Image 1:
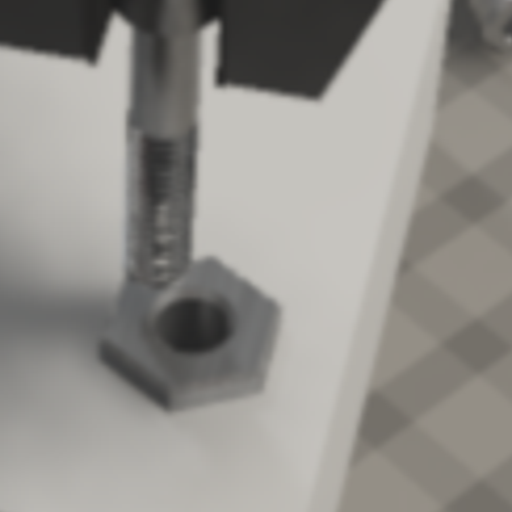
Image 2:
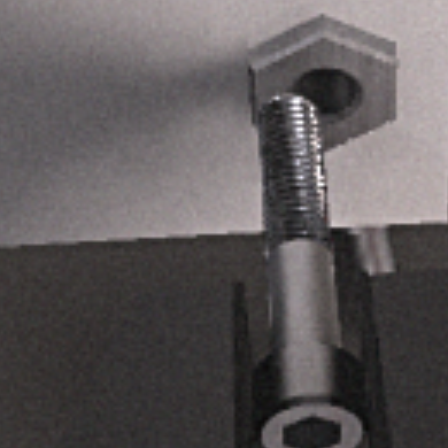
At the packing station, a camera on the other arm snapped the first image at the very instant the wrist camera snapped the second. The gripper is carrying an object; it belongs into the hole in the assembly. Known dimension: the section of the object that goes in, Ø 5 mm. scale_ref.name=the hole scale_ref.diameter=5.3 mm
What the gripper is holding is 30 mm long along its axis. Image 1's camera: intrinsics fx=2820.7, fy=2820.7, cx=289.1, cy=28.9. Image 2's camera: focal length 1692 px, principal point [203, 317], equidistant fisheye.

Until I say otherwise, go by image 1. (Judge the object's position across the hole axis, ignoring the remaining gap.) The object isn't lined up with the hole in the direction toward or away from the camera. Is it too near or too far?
Too far

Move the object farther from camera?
No

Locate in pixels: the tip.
[156, 265]

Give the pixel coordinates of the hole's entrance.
[192, 320]

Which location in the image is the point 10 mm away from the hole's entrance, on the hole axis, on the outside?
[198, 223]

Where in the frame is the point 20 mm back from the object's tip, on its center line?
[165, 59]

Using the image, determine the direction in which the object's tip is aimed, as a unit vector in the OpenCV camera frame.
[-0.06, 0.73, 0.68]

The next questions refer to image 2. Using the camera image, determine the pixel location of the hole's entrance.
[324, 96]

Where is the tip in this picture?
[288, 116]

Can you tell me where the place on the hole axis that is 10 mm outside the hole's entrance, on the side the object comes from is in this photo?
[333, 186]

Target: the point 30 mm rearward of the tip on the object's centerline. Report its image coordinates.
[311, 429]

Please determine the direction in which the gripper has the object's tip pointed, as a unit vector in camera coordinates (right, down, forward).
[-0.02, -0.77, 0.64]

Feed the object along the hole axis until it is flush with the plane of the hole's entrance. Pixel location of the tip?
[285, 86]

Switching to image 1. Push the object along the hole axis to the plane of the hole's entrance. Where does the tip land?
[154, 298]
